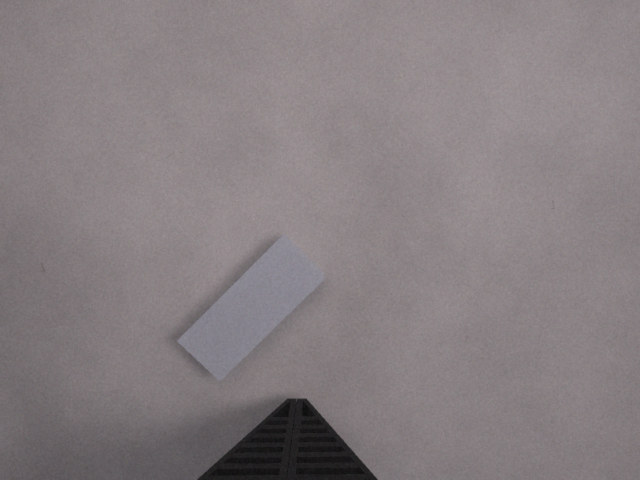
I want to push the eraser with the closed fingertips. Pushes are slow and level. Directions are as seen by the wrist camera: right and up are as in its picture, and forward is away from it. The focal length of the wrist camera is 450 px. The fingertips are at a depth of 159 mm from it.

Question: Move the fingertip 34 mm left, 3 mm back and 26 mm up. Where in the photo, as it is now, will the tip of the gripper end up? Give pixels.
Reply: (199, 340)

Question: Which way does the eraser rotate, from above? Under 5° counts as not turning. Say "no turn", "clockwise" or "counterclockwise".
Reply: clockwise
